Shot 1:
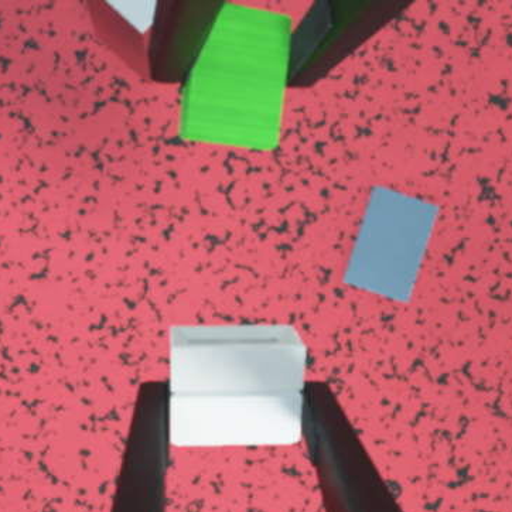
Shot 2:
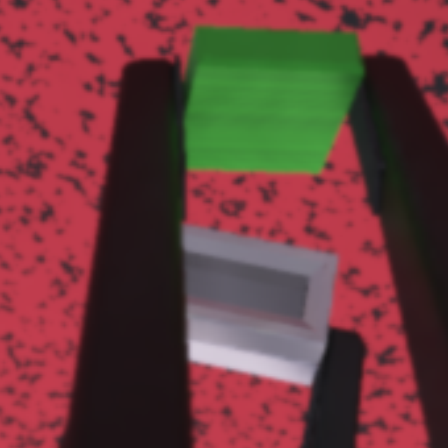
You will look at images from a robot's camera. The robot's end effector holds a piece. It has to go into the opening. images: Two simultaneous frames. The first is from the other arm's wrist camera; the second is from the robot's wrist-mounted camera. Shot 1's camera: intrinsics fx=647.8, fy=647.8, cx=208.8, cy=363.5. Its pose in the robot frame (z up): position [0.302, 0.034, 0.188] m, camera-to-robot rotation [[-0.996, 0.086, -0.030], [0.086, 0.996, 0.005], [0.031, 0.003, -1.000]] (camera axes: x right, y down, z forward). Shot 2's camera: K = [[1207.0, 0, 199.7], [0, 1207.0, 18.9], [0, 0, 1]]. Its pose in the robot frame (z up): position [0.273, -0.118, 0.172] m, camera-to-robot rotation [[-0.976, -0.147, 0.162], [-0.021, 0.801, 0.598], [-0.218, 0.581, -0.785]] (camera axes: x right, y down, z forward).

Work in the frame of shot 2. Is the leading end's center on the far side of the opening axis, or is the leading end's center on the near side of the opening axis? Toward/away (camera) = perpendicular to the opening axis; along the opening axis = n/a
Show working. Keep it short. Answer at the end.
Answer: Shot 2: leading end at (244, 154), opening at (243, 279)
Shot 1: leading end at (227, 144), opening at (235, 335)
Let g be the gap along the axis, d the offset away from shot 2's camera, and s the offset to the right in shot 2
s ≈ -2.5 mm
In shot 2 it looks 15.8 mm out along the axis: 0.35 g + 0.94 d + 0.02 s = 15.8
In shot 1 it looks 38.6 mm out along the axis: 0.95 g + 0.3 d + 0.05 s = 38.6
Solving: g = 40.2 mm, d = 1.9 mm
Answer: far side
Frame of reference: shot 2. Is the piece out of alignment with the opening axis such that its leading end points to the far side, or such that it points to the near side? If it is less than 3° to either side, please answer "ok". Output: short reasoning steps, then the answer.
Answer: Leading end at (244, 154)
20 mm back along its center line: (272, 69)
If it were straight, that would be at (254, 79)
The difference has a component of 13.8 px to the far side
At about 7.4 px/mm, that's 13.8 / 7.4 = 1.9 mm
Its back end leans asin(1.9 / 20) = 5° that way, so its leading end points to the near side
Answer: near side
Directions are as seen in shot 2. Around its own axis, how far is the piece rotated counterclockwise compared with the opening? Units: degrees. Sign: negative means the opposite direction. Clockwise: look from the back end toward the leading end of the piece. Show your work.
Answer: Across its leading end, its midline runs from (177, 152) to (310, 156)
Matched to the opening, that would run from (178, 138) to (310, 170)
So it's rolled about 14° counterclockwise
Answer: 14
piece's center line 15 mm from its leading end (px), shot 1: (235, 64)
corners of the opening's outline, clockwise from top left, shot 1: (187, 330), (278, 330), (284, 340), (189, 340)
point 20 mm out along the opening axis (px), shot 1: (238, 245)
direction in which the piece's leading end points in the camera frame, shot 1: [-0.10, 0.96, 0.25]
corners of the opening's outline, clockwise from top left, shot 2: (183, 245), (311, 271), (304, 315), (174, 288)
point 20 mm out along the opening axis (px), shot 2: (251, 231)
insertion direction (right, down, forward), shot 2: [-0.03, 0.53, 0.85]
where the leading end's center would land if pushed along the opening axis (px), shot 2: (229, 265)
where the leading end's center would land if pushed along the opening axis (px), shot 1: (222, 332)
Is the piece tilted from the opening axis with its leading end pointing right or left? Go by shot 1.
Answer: left
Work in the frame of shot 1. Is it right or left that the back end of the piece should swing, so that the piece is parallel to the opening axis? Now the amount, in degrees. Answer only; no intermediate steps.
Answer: 5° left
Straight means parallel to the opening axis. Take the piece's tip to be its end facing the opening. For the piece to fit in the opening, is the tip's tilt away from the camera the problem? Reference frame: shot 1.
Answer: No
